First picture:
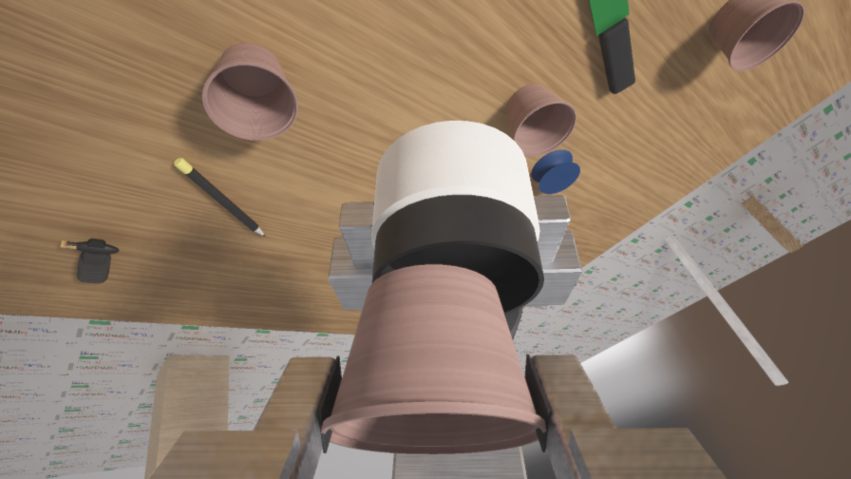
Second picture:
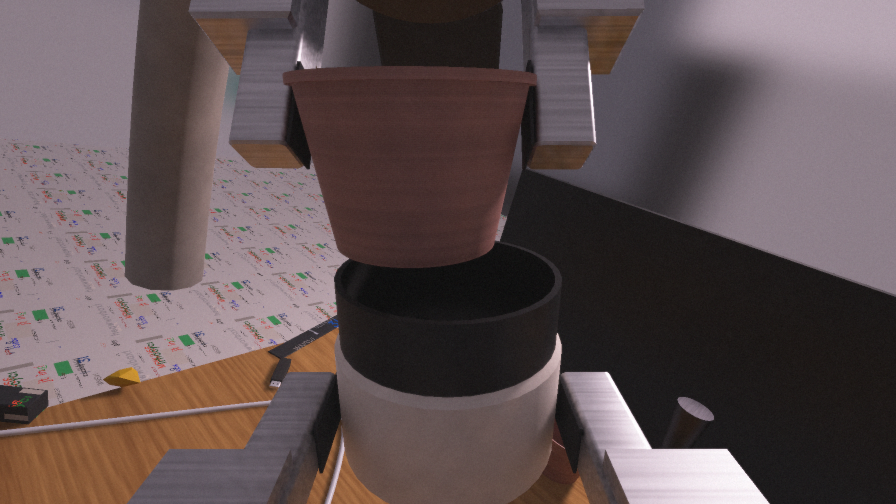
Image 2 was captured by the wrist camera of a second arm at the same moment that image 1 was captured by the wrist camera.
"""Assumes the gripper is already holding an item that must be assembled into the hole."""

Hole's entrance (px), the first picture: [457, 288]
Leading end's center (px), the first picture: [431, 298]
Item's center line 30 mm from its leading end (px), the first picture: [433, 401]
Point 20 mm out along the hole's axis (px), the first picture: [460, 348]
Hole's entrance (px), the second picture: [447, 269]
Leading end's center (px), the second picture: [416, 240]
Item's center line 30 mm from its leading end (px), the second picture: [413, 117]
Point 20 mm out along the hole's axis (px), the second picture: [447, 190]
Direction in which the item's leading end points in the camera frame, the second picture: [0.00, 0.95, 0.32]
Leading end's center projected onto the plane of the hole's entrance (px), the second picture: [417, 262]
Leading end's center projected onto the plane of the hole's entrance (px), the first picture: [431, 281]
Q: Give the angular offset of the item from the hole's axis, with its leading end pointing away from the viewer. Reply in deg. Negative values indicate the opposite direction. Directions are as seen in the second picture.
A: -1
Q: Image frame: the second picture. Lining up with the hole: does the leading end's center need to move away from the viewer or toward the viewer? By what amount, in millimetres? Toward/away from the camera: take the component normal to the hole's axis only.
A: Toward, 5.7 mm
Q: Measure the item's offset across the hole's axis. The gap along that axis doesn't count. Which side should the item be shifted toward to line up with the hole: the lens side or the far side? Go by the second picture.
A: the lens side
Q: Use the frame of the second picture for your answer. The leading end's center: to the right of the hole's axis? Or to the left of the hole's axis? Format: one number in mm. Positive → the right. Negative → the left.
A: -7.8
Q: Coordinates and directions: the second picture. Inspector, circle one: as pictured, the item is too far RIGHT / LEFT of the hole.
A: Left
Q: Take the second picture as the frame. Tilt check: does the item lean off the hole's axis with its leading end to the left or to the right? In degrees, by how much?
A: 0°
